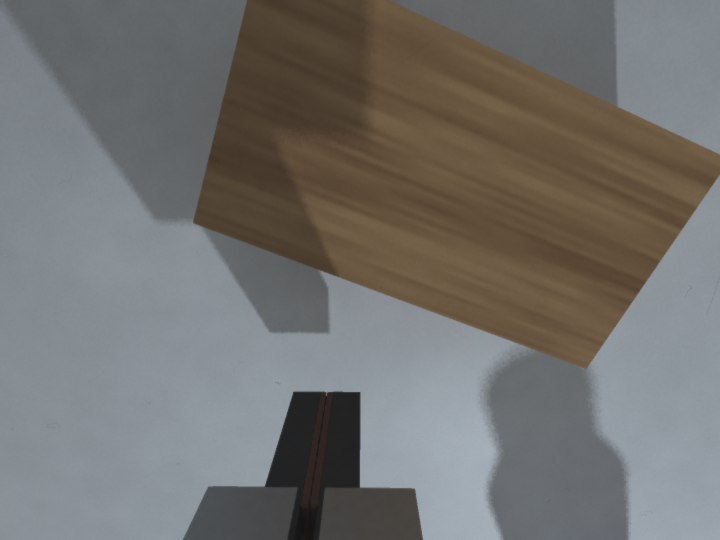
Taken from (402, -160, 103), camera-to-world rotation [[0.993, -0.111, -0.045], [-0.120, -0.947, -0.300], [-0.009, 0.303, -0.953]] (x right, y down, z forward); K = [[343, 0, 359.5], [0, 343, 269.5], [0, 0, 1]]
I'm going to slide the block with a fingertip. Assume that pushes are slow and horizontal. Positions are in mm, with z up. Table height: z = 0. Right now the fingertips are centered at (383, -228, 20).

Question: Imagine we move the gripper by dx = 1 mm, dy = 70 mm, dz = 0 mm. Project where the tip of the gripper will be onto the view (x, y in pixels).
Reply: (285, 163)

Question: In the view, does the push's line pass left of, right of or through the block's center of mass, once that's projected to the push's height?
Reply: Left of it

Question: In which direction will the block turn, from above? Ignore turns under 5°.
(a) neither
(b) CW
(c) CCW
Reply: b
